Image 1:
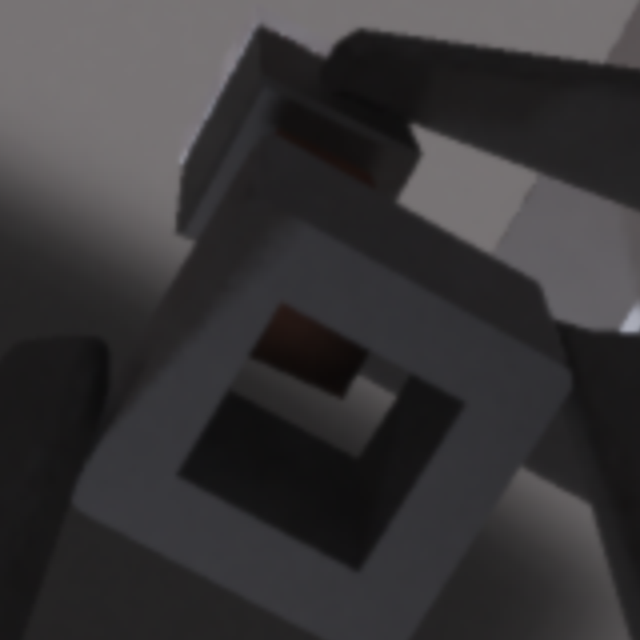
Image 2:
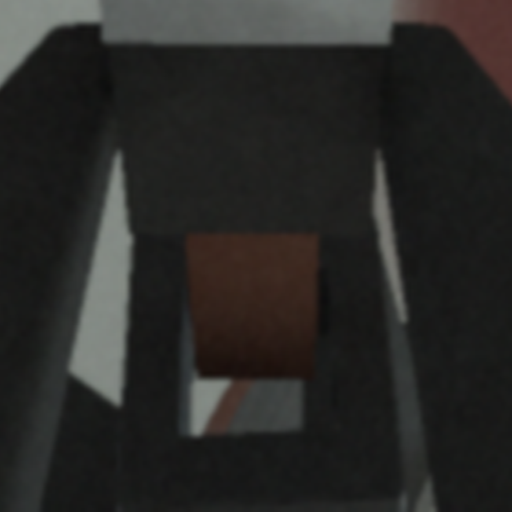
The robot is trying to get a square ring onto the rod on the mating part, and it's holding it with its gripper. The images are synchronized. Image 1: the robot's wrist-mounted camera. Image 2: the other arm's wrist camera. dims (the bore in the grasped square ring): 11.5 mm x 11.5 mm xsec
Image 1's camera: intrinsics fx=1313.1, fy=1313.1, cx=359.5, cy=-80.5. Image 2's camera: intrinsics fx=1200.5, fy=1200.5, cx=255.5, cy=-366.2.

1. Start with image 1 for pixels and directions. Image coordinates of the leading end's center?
(324, 341)
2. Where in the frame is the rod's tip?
(316, 318)
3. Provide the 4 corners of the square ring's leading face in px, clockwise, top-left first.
(264, 126), (548, 285), (382, 545), (103, 396)
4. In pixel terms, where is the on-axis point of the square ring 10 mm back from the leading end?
(321, 425)
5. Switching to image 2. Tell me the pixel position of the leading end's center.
(257, 346)
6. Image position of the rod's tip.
(255, 321)
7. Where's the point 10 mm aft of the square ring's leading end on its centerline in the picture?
(262, 406)
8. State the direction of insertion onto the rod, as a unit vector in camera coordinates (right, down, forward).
[-0.01, -0.86, -0.50]
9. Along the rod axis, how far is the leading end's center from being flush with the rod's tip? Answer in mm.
3 mm
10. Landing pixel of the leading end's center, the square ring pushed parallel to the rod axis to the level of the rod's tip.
(257, 327)
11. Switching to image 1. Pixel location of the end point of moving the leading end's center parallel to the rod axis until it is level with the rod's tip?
(322, 322)
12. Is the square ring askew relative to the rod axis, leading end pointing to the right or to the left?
right
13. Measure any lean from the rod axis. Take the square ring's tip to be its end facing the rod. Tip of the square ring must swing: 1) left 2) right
1
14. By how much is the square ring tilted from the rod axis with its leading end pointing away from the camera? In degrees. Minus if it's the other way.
1
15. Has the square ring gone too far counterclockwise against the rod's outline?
No
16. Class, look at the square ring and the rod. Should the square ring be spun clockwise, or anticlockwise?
anticlockwise
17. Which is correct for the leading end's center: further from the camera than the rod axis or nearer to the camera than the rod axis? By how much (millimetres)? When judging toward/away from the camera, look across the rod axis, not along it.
0 mm
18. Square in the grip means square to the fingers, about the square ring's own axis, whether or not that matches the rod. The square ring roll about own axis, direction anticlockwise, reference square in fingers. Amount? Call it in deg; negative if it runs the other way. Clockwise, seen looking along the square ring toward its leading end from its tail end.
-31
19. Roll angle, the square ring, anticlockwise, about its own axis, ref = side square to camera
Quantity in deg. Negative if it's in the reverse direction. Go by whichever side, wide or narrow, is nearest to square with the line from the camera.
-28
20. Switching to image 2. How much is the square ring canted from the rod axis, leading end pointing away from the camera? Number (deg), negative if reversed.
-5
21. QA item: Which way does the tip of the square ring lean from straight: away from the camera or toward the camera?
The tip leans 5° toward the camera.
